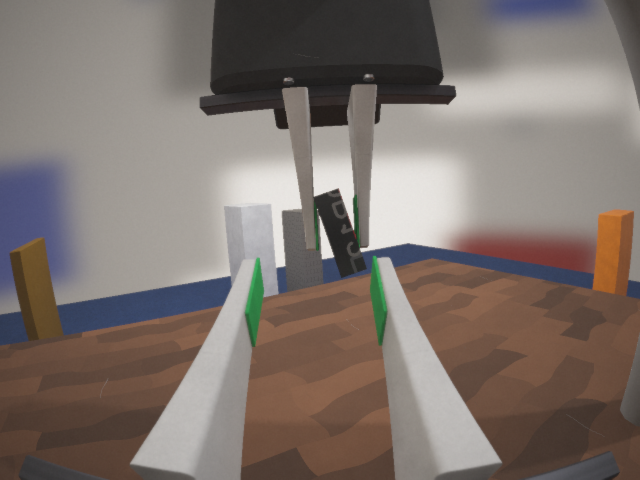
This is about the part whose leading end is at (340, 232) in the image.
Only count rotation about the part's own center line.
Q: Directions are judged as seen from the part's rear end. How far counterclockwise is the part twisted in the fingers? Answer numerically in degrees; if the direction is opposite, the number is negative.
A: -16

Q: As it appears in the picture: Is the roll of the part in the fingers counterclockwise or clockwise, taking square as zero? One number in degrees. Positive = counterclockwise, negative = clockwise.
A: 16

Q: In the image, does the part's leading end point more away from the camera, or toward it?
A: toward

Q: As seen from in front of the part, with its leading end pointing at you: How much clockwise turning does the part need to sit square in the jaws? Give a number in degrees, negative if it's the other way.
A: 16

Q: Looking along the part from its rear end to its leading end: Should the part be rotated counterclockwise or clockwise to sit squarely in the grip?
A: counterclockwise
